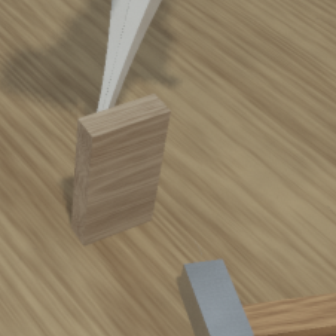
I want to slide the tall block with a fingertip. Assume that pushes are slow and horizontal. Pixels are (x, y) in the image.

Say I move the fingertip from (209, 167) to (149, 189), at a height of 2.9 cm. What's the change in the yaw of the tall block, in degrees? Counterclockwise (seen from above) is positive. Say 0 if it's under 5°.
0
